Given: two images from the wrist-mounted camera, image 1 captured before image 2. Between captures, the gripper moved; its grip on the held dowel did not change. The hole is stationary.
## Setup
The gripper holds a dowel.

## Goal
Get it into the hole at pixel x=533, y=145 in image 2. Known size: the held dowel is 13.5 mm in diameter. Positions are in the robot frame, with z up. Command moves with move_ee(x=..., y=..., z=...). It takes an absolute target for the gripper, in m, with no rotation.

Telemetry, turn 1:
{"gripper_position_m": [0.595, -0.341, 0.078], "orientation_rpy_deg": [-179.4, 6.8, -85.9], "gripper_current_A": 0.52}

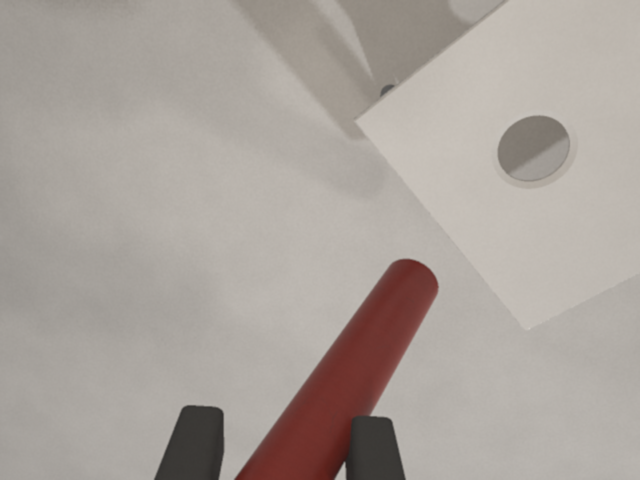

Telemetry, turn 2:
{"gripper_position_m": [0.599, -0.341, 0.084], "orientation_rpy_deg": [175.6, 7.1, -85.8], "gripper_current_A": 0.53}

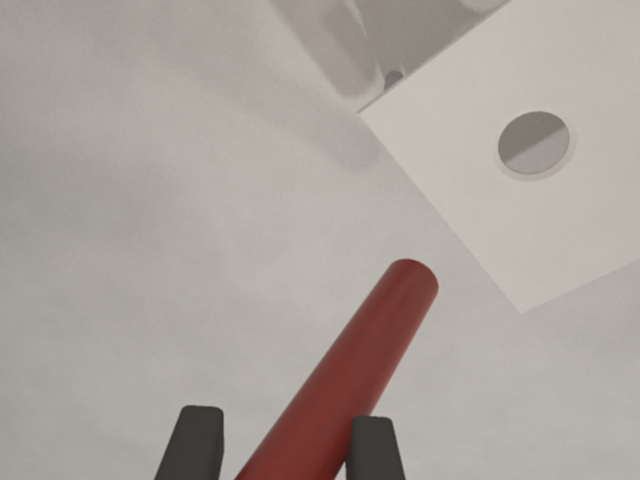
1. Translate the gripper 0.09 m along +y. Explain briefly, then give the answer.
Now at [0.599, -0.341, 0.084]
Move by [0.000, 0.090, 0.000]
x: 0.599 + 0.000 = 0.599
y: -0.341 + 0.090 = -0.251
z: 0.084 + 0.000 = 0.084
Answer: move_ee(x=0.599, y=-0.251, z=0.084)
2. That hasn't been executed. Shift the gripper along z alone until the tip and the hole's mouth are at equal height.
move_ee(x=0.599, y=-0.341, z=0.076)
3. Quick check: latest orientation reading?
[175.6, 7.1, -85.8]
